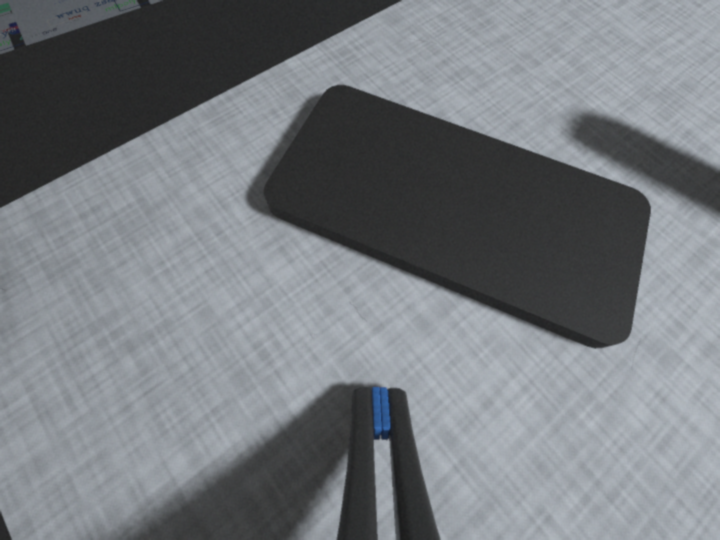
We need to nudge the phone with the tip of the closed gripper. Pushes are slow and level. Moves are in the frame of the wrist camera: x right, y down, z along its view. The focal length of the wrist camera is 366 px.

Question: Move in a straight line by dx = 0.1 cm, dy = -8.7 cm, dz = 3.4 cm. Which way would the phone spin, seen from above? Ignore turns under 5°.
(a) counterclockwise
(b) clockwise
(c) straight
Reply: b

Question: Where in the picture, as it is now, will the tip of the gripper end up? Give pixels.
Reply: (377, 156)

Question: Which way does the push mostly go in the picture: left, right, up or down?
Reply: up

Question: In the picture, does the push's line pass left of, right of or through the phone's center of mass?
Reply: Left of it
